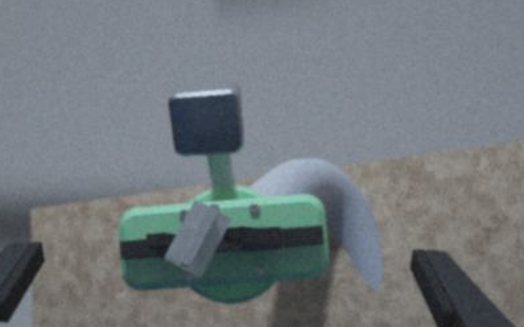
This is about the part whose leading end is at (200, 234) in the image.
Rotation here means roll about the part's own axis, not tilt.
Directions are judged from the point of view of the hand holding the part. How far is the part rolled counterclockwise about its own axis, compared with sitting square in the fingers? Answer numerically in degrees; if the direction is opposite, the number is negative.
+32

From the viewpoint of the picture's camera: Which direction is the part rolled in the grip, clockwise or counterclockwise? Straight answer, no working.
clockwise

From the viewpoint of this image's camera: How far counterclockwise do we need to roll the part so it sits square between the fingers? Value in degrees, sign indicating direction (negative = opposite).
+32

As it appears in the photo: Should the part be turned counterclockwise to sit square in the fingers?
yes
